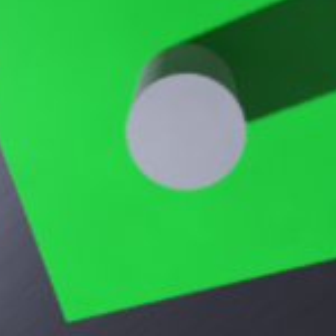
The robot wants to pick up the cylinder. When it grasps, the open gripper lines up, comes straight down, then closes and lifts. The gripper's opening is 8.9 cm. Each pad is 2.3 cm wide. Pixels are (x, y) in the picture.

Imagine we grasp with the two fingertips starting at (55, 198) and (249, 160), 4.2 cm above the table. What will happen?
It slips out as the fingers close.
